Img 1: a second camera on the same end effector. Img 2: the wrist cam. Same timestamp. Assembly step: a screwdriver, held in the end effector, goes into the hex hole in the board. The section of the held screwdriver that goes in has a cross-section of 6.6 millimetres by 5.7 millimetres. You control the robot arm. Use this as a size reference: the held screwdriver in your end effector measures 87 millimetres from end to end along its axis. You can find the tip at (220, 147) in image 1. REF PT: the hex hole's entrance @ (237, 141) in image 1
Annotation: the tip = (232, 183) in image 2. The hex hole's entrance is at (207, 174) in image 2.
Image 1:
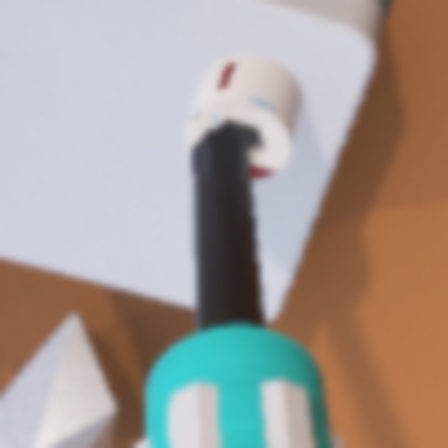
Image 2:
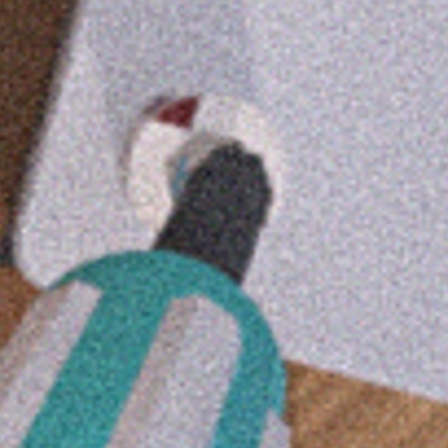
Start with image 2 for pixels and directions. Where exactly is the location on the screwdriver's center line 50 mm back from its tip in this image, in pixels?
(121, 441)
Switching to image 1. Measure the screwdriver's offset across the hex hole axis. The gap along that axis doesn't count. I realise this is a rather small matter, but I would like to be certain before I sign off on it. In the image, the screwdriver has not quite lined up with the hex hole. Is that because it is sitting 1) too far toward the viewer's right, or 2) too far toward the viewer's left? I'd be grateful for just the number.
2
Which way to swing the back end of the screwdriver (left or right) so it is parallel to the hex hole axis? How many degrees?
left, 10.9°
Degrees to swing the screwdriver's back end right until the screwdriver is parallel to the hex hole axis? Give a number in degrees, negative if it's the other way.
-10.9
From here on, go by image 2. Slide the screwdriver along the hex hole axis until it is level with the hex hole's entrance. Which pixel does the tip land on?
(229, 180)
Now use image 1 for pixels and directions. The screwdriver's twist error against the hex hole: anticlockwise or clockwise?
The twist error is anticlockwise.
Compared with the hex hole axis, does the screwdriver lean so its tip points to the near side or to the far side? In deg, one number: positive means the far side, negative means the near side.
13.2
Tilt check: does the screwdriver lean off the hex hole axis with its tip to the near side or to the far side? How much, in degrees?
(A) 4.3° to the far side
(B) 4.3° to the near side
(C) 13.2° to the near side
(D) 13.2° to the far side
D
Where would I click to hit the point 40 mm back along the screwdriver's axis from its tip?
(235, 385)
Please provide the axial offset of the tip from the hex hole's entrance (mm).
1.8 mm
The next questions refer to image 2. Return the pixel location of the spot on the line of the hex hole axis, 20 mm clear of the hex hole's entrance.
(246, 209)
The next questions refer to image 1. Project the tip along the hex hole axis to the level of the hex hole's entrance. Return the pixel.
(223, 137)
